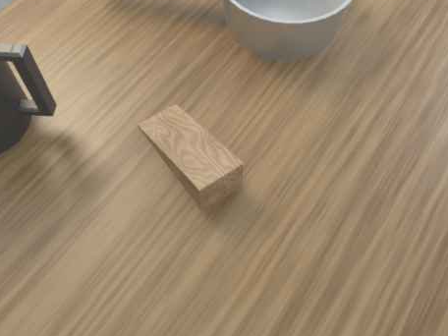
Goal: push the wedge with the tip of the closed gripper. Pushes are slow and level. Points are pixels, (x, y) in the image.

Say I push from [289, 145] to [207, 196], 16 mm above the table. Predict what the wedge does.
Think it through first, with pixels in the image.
In the image, it goes mostly left.
The center of mass is at [196, 159].
The push's line passes below the center of mass.
Pushing left, below the center of mass, turns it clockwise.
Answer: It slides, and turns clockwise by about 35° (seen from above).
